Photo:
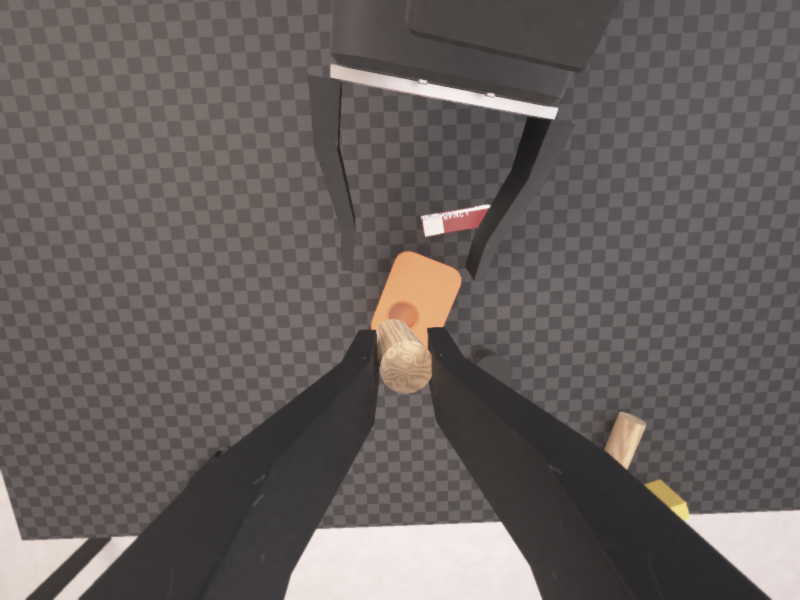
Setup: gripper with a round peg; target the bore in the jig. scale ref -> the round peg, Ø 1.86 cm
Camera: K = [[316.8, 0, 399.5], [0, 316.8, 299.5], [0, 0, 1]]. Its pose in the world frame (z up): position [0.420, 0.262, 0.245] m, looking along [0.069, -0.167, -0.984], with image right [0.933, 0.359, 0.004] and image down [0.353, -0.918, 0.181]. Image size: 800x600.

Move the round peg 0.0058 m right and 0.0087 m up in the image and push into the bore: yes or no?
No. That move goes the wrong way. Tilt the round peg's back end 8° left and 4° down in the image, pivoting on its tip. Move the round peg 0.0058 m right and 0.0087 m down in the image. Then guide it straight in.
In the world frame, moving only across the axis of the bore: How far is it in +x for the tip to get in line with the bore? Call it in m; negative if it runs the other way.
0.0086
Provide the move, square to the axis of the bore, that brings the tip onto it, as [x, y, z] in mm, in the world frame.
[8.6, -6.0, 0.0]
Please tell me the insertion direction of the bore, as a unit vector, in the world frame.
[0.00, 0.00, -1.00]
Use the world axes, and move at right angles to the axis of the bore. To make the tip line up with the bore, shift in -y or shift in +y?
-y
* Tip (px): (392, 338)
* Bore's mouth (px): (402, 317)
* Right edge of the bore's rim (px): (416, 317)
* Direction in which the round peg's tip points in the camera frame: [-0.14, -0.11, 0.98]
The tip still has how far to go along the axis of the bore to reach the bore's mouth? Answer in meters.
Unclear from nearly end-on: about 0.0620 to 0.0860 m. A side view would settle it.
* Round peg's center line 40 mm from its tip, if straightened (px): (389, 372)
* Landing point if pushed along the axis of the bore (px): (394, 306)
